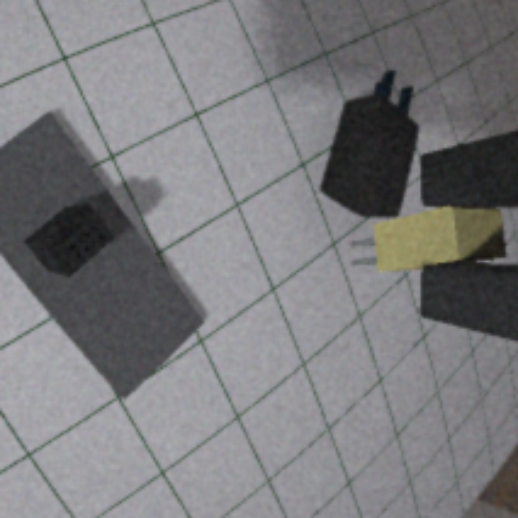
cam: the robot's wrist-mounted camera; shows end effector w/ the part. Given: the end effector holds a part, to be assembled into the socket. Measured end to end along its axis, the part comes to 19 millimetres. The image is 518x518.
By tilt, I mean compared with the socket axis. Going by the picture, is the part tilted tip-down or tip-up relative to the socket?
tip-down
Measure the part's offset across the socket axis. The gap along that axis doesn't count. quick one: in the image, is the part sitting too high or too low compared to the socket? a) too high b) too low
a
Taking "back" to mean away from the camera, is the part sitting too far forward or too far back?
too far back
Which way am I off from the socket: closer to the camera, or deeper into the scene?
Deeper into the scene.
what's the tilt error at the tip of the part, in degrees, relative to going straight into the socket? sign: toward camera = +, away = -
-4°
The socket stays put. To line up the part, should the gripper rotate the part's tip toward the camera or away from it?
Rotate the tip 4° toward the camera.
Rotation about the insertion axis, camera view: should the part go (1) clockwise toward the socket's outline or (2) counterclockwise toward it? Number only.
2
